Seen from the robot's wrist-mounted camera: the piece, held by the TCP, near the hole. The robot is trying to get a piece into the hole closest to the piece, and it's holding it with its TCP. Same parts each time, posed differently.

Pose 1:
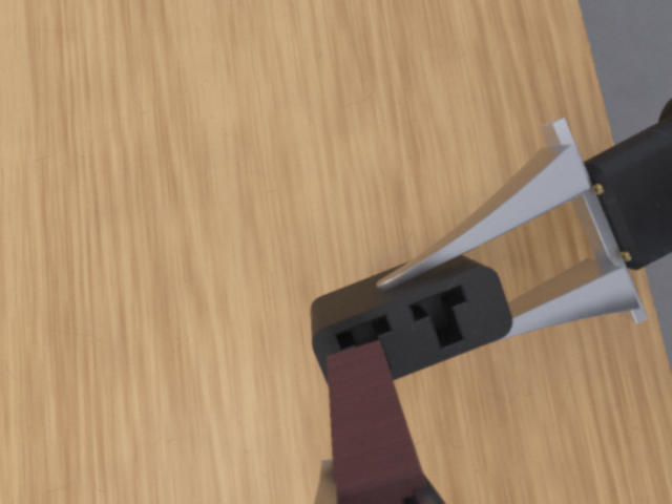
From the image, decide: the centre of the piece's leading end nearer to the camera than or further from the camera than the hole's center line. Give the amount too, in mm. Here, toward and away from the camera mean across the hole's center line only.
further, 3.3 mm
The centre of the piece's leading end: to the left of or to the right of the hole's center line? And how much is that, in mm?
left, 6.5 mm
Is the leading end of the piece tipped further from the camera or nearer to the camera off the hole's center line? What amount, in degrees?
nearer, 4 degrees
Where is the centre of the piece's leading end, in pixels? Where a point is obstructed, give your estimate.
(361, 371)
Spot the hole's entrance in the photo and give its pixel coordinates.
(370, 350)

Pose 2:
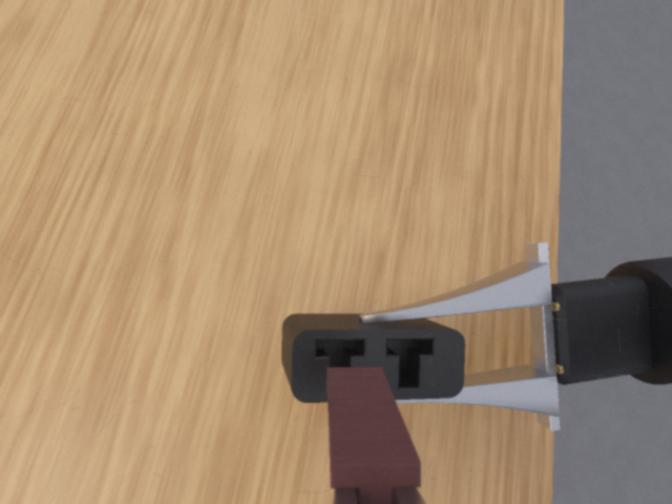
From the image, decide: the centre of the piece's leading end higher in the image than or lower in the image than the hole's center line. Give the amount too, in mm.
lower, 5.1 mm
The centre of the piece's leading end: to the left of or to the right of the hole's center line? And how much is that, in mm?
right, 0.2 mm
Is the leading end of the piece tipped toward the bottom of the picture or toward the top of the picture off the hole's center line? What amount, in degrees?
up, 3 degrees
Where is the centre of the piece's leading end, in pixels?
(354, 393)
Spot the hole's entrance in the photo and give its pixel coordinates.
(340, 365)

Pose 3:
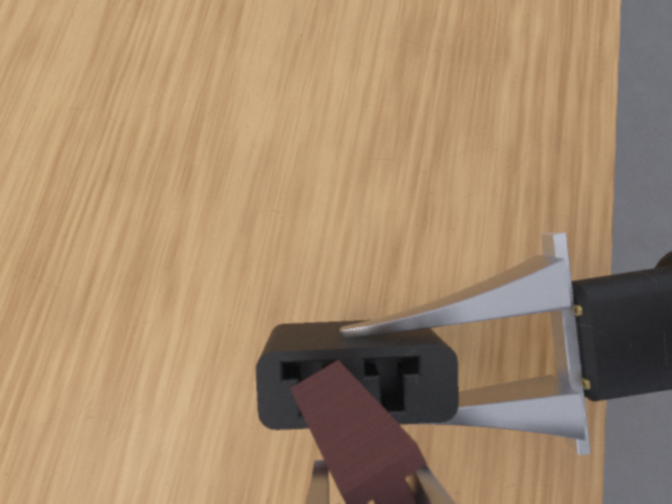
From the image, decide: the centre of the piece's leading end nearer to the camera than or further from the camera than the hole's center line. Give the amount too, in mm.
further, 1.0 mm
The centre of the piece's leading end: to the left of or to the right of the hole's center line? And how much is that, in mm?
right, 6.5 mm
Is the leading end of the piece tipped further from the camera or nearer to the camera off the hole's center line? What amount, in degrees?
further, 1 degree
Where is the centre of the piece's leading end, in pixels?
(326, 396)
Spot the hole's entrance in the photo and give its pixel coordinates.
(310, 389)

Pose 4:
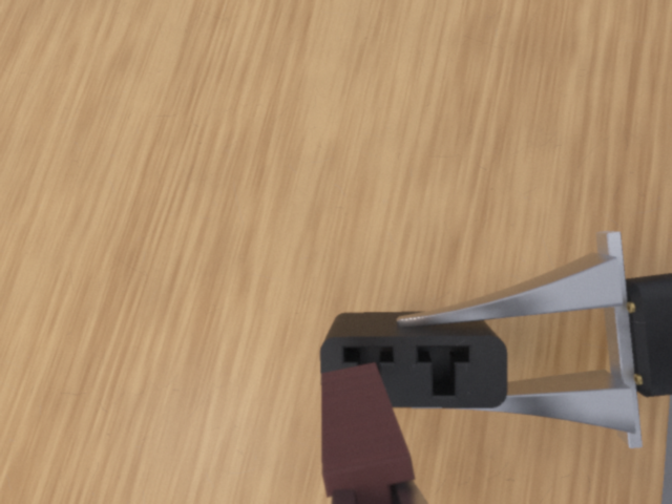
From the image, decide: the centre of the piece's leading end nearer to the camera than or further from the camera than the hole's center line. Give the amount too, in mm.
further, 0.8 mm
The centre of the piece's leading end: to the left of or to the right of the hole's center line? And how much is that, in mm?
left, 5.3 mm
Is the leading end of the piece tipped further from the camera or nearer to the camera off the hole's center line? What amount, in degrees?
further, 2 degrees
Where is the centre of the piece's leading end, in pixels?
(353, 393)
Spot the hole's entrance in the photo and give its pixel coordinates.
(368, 372)
